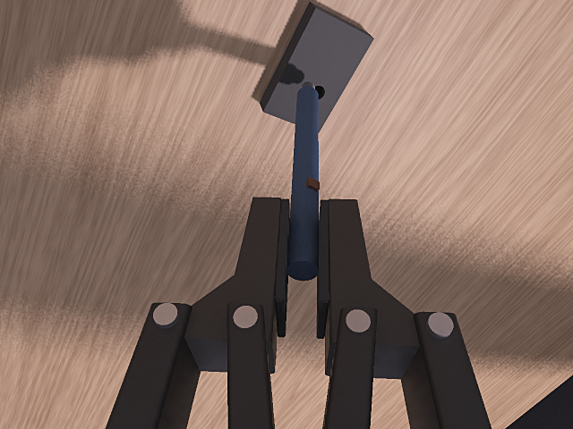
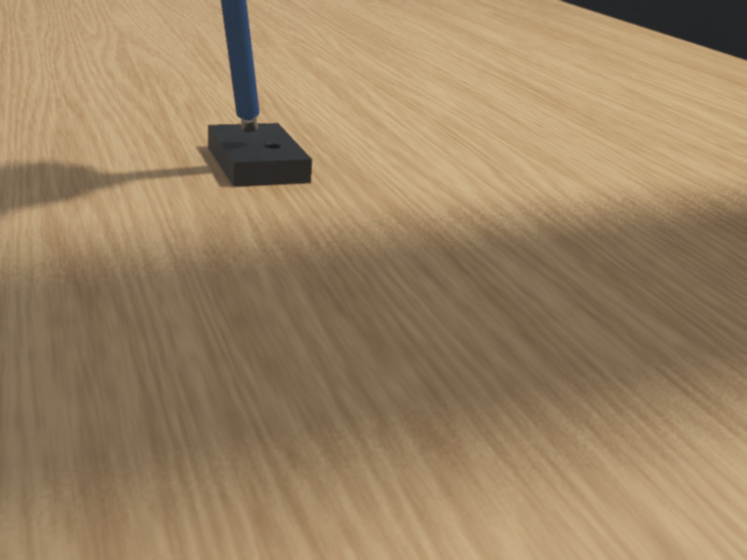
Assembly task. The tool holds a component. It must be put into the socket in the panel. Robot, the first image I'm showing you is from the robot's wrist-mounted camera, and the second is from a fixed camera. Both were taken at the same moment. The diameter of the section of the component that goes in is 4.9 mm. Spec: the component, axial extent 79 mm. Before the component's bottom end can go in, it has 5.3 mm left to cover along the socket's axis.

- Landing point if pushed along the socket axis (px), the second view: (249, 145)
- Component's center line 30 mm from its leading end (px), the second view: (238, 37)
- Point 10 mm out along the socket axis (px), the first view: (325, 105)
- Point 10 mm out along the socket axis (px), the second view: (273, 114)
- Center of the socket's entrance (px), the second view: (272, 146)
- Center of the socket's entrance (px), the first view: (317, 92)
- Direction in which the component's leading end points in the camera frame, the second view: [0.02, 0.75, 0.66]
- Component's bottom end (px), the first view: (307, 87)
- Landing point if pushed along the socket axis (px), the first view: (304, 81)
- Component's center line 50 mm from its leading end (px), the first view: (305, 184)
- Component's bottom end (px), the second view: (249, 128)
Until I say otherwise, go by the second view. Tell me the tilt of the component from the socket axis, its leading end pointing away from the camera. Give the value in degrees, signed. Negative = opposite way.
14.9
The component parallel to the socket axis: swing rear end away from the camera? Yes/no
Yes
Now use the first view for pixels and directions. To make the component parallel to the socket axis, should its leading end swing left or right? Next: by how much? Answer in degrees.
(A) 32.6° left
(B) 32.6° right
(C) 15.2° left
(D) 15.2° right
C
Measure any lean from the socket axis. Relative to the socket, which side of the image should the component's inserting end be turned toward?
Left
